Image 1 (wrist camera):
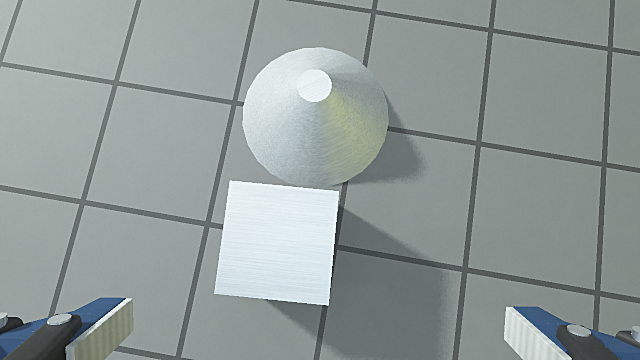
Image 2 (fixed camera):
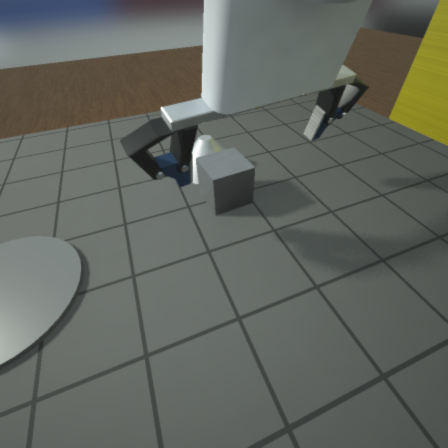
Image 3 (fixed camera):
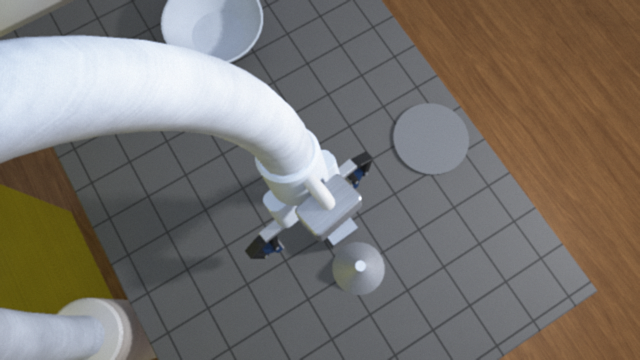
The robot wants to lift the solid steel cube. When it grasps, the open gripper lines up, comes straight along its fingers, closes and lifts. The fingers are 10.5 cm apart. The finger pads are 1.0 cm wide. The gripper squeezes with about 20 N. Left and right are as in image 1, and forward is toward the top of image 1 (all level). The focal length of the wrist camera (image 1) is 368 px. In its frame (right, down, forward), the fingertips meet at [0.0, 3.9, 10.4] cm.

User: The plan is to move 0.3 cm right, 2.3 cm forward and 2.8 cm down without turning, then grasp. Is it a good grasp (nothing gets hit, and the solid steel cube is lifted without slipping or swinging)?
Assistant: Yes.
